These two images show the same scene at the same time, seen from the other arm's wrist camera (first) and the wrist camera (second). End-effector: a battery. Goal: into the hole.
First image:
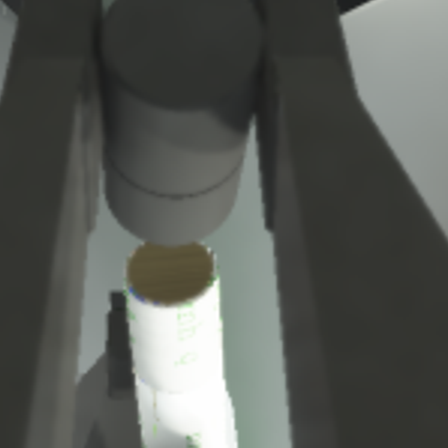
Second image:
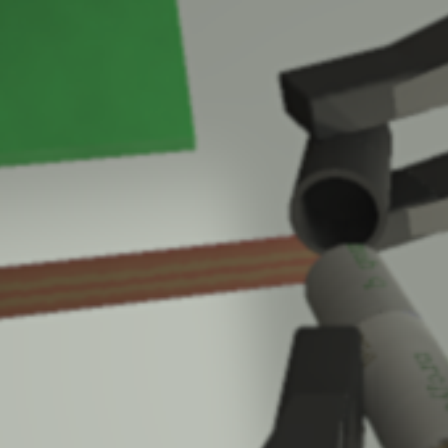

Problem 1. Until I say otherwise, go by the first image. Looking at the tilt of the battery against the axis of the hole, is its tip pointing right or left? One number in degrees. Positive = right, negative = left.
-7

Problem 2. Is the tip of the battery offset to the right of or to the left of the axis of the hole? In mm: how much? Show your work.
Tip at (170, 268), hole at (170, 182)
Gap along the axis ≈ 24.5 mm
Pushed straight in, it lands at (177, 203)
Its miss has a component of 8.7 px right
Scale that way ≈ 7.46 px/mm
Offset = 8.7 / 7.46 = 1.2 mm
Answer: right, 1.2 mm

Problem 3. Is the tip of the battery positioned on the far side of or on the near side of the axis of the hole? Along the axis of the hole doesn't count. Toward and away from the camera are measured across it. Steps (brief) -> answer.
The first image: tip at (170, 268), hole at (170, 182)
The second image: tip at (345, 282), hole at (337, 215)
Let g be the gap along the axis, d the offset away from the first image's camera, and s the offset to the right in the first image
s ≈ 1.2 mm
In the first image it looks 12.8 mm out along the axis: 0.42 g - 0.91 d + 0.01 s = 12.8
In the second image it looks 10.4 mm out along the axis: 0.43 g + 0.34 d + 0.84 s = 10.4
Solving: g = 24.1 mm, d = -2.9 mm
Answer: near side

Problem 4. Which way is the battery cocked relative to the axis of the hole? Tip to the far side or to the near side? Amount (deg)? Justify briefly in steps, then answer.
Tip at (170, 268)
30 mm back along its center line: (180, 389)
If it were straight, that would be at (163, 331)
The difference has a component of 59.5 px to the near side
At about 5.98 px/mm, that's 59.5 / 5.98 = 9.9 mm
Its back end leans asin(9.9 / 30) = 19° that way, so its tip points to the far side
Answer: far side, 19°
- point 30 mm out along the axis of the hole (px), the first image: (163, 263)
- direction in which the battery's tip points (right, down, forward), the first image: [-0.05, -0.82, -0.58]
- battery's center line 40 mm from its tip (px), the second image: (431, 430)
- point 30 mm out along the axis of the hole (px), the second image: (323, 295)
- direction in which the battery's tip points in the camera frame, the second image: [-0.37, -0.54, 0.76]
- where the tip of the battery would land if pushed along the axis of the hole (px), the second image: (354, 218)
